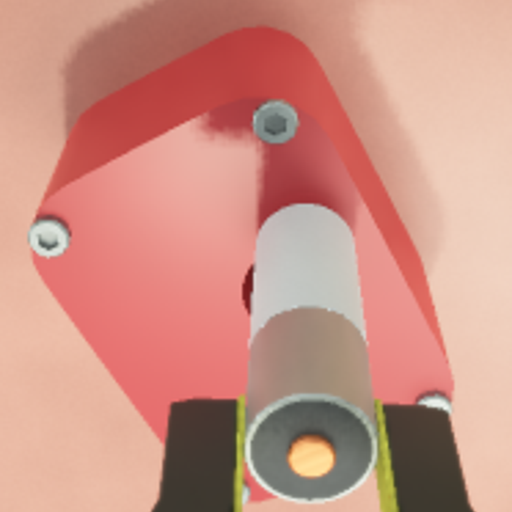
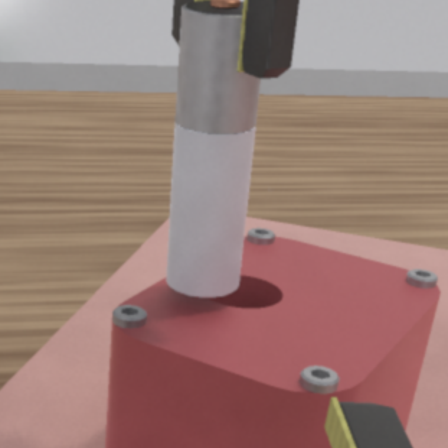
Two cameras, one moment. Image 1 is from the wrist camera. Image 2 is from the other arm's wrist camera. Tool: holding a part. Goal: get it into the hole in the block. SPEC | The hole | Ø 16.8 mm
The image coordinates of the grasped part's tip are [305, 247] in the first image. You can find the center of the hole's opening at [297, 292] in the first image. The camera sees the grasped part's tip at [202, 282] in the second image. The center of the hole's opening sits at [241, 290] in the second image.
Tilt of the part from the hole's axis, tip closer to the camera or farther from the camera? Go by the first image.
farther
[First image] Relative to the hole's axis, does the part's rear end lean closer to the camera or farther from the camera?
closer
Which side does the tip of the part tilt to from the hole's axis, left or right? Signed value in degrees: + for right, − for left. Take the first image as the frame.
1.1
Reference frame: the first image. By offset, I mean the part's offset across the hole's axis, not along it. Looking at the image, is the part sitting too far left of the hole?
No
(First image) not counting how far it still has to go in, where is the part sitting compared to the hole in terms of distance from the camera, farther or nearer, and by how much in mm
nearer, 9.0 mm
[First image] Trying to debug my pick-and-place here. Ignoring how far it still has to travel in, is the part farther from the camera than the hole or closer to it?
Closer
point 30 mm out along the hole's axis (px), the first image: [304, 410]
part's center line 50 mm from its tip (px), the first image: [311, 452]
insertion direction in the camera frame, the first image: [-0.03, -0.59, 0.81]
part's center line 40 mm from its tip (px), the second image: [219, 69]
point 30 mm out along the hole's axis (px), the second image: [261, 140]
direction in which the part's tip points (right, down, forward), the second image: [-0.03, 0.84, 0.54]
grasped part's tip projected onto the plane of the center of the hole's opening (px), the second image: [200, 296]
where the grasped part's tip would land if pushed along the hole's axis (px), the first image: [304, 238]
